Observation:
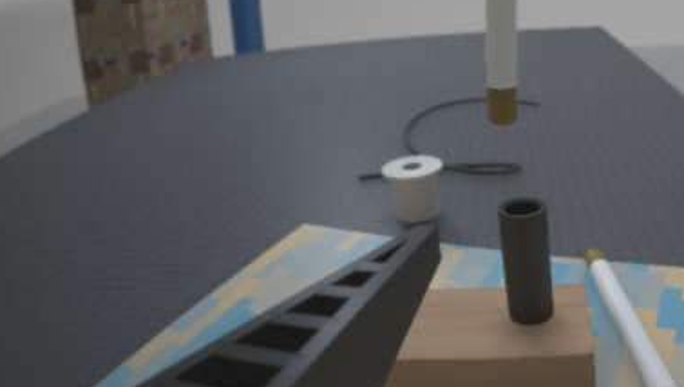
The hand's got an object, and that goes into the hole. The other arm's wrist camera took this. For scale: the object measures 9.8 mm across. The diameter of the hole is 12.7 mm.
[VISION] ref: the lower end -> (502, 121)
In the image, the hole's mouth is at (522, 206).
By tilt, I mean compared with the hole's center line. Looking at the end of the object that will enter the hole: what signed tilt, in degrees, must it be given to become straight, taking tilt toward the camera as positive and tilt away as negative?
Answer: 5°

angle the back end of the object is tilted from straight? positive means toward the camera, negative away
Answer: +5°

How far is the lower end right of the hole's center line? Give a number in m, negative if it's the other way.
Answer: -0.0046

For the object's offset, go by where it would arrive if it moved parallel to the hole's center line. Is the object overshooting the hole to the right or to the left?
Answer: left

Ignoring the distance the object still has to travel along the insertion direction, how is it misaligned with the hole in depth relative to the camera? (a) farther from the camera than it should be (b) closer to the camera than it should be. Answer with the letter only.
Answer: b

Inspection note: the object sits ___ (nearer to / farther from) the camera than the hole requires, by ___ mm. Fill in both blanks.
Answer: Nearer to, 3.5 mm

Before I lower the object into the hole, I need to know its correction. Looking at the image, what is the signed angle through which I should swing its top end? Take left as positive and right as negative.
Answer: 2°

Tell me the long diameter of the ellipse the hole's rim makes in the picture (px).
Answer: 35 px

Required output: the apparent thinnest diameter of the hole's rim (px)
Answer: 15 px

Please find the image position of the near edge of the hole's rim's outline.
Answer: (522, 213)

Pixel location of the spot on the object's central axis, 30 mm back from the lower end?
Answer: (501, 32)

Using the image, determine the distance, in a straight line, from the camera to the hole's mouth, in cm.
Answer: 21.0 cm

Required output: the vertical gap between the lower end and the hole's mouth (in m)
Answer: 0.0326 m

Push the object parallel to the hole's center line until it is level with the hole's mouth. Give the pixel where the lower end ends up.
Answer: (509, 211)

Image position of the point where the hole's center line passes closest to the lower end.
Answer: (516, 117)
